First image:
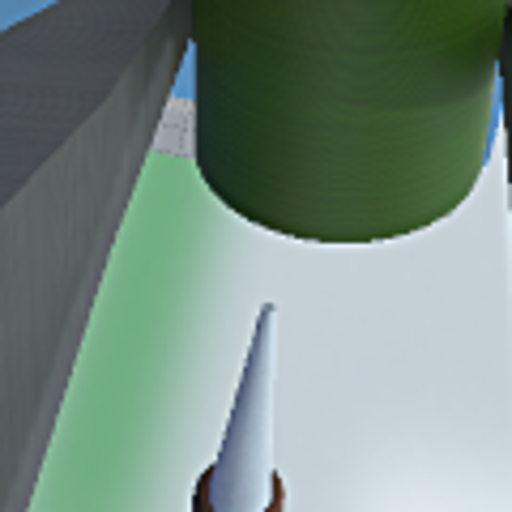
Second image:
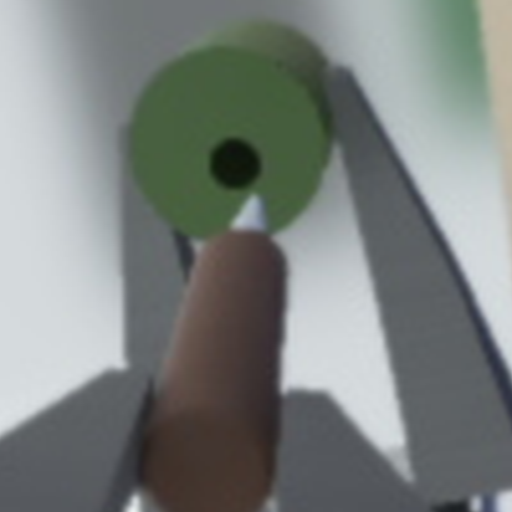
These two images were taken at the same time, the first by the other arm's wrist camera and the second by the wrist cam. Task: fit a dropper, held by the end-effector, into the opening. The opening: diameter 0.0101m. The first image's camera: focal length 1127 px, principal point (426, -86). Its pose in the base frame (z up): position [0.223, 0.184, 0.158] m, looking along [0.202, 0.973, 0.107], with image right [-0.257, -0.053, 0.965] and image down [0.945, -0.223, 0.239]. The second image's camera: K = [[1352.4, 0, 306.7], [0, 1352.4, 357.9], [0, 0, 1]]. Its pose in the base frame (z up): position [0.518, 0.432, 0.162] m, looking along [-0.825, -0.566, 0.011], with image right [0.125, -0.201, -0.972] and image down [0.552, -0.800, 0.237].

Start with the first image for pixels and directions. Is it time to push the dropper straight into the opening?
No. Swing the dropper's tail end 5° right, pivoting on its leading end. Shift the dropper 7.4 mm right and 1.6 mm away from the camera. Then guide it straight in.
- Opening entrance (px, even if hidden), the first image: (331, 155)
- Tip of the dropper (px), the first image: (268, 307)
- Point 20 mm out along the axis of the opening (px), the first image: (324, 268)
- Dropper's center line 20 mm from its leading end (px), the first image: (253, 408)
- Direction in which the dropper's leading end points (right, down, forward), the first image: [0.18, -0.89, -0.43]
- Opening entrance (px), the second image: (234, 164)
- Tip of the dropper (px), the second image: (255, 201)
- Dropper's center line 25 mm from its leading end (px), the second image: (247, 244)
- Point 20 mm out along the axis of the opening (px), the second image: (217, 189)
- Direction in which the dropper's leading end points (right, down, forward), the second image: [0.01, -0.37, 0.93]
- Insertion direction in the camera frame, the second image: [0.10, -0.36, 0.93]
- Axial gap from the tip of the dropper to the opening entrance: 25.9 mm
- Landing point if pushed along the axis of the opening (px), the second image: (274, 167)
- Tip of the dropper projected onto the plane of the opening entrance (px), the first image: (273, 162)
